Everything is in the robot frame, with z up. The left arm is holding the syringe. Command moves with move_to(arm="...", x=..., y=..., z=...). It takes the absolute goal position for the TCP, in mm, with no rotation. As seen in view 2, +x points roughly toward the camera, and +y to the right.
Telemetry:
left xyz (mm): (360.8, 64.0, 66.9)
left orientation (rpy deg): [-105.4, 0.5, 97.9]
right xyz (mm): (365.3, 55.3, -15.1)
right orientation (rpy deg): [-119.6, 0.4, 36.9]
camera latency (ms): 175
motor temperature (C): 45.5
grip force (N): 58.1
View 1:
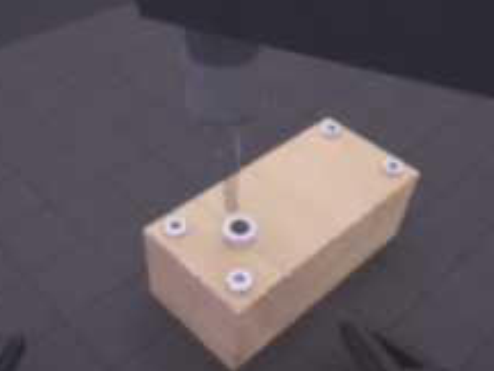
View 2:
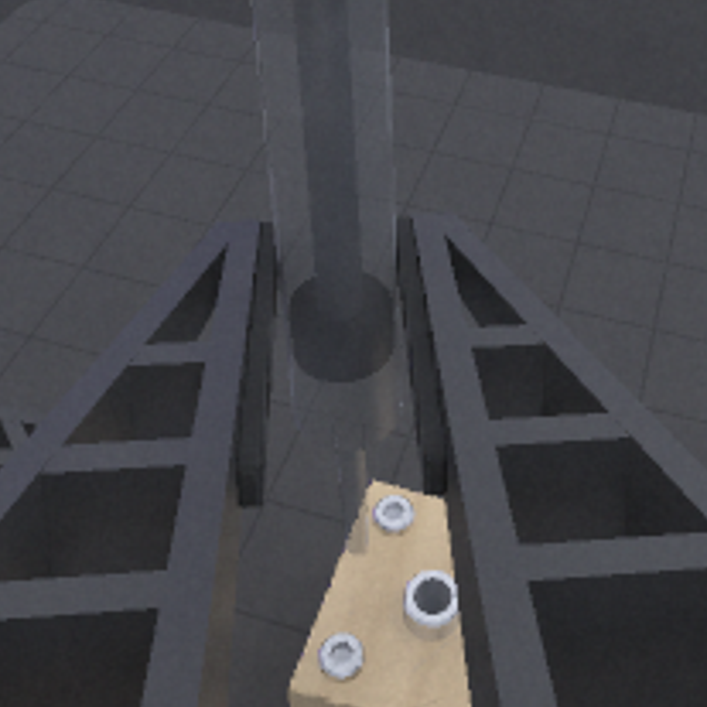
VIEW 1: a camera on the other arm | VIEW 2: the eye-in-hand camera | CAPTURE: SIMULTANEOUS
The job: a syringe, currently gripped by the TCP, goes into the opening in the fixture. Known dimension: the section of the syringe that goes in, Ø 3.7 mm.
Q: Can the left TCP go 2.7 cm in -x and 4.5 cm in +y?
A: move_to(arm="left", x=333.8, y=109.0, z=66.9)

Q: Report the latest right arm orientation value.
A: [-119.6, 0.4, 36.9]

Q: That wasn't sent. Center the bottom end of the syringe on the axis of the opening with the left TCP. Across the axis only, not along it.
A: move_to(arm="left", x=357.5, y=73.8, z=66.9)
